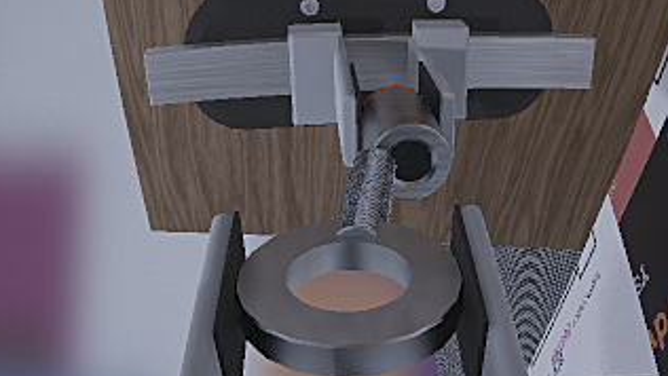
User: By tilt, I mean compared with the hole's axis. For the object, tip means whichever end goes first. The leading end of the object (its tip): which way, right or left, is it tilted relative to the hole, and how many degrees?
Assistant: Right, 10°
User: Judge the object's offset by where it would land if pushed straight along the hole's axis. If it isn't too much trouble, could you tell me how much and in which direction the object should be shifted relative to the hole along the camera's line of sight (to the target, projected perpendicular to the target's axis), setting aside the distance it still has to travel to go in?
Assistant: 2 mm away from the camera
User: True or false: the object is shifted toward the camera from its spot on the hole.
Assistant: True
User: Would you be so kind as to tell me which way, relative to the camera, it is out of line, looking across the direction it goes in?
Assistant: Toward the camera
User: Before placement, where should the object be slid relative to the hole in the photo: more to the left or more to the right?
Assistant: It should be slid more to the right.
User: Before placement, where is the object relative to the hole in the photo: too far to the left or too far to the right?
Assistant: It's too far to the left.
